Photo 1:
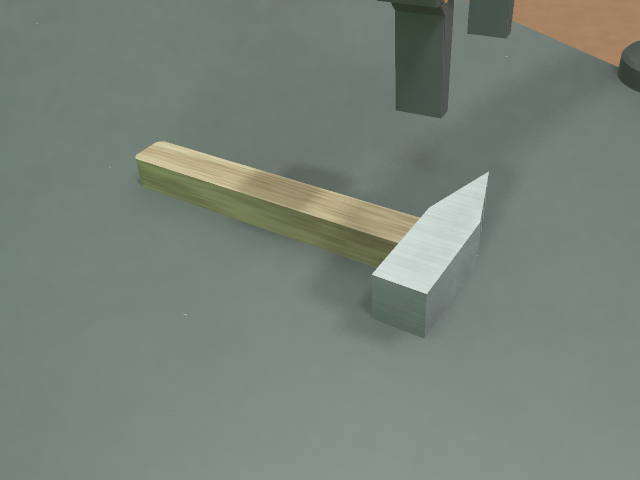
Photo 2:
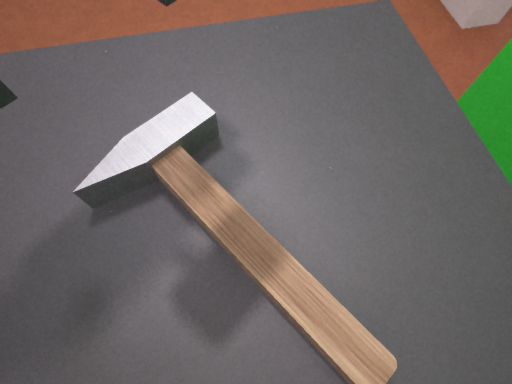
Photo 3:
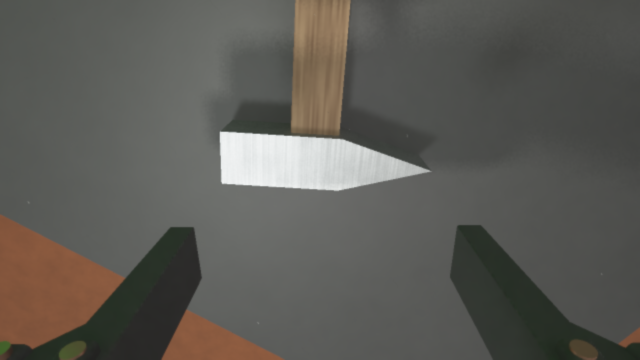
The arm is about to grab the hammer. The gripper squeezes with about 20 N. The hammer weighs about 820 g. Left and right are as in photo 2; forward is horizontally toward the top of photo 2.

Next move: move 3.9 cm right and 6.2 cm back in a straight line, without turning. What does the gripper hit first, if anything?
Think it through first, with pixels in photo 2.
Path of the gripper's tip: [86, 38] to [146, 138]
Height above the table: 12.4 cm to 12.4 cm
Nothing is in the way.
Answer: Nothing
